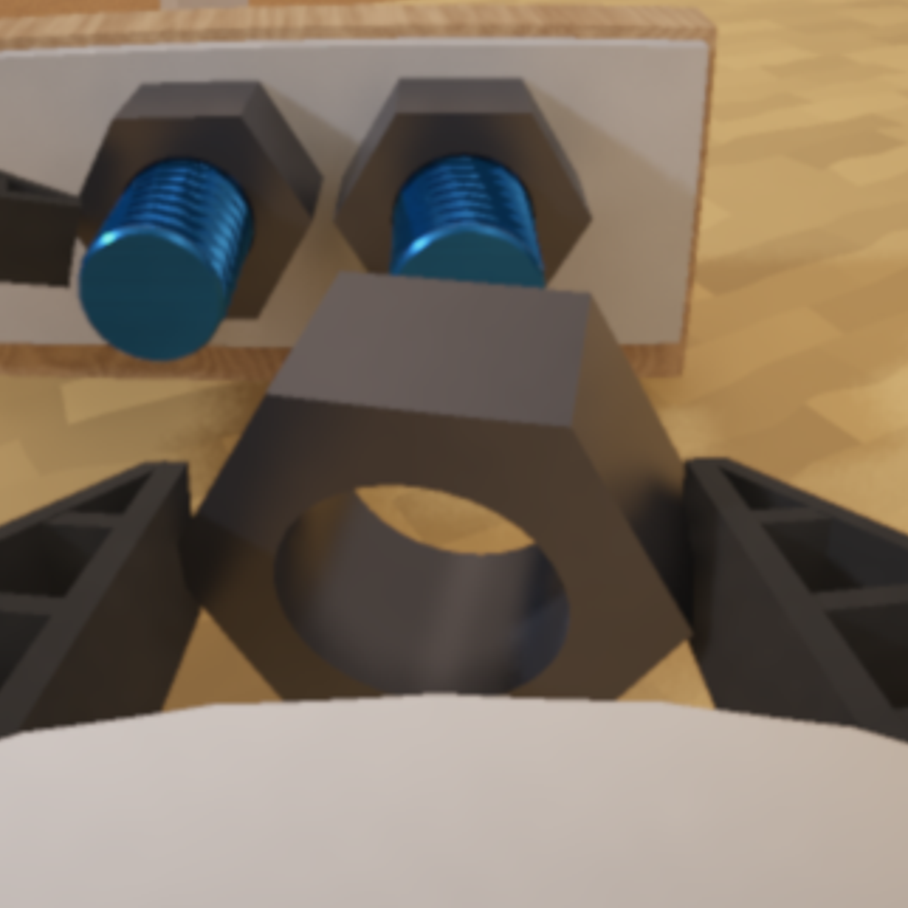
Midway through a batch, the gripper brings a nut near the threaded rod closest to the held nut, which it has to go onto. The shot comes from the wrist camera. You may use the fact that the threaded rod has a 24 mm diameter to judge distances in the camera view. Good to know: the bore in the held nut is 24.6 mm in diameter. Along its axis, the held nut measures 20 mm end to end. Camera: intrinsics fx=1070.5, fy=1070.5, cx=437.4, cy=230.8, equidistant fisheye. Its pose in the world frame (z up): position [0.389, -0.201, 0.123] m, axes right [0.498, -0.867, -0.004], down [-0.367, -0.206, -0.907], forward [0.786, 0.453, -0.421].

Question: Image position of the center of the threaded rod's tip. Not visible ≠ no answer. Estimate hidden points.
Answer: x=468, y=298
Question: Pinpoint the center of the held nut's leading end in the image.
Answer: x=462, y=457
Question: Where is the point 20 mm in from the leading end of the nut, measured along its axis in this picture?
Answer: x=419, y=601
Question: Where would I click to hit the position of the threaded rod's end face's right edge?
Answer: x=542, y=294
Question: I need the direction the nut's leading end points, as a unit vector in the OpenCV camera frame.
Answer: [0.19, -0.41, 0.89]
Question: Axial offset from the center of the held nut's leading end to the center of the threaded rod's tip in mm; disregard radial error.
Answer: 55 mm
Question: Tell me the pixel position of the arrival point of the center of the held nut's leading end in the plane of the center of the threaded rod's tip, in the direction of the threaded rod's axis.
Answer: x=452, y=221
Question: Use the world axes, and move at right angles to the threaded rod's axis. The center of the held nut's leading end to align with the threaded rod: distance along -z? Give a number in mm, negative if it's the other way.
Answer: 12
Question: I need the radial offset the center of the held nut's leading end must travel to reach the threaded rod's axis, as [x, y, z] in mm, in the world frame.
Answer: [1.2, -2.0, -12.5]
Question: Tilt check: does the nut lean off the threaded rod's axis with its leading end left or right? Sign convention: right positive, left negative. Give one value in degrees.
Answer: 11
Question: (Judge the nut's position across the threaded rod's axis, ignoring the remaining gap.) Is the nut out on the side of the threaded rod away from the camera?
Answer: No
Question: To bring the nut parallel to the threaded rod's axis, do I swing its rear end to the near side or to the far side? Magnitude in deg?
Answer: far side, 1°
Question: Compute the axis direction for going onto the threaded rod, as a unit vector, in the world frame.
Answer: [0.86, 0.50, 0.00]
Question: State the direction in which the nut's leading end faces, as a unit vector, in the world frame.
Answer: [0.95, 0.32, 0.00]
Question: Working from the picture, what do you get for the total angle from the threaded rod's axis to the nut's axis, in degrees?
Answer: 11°
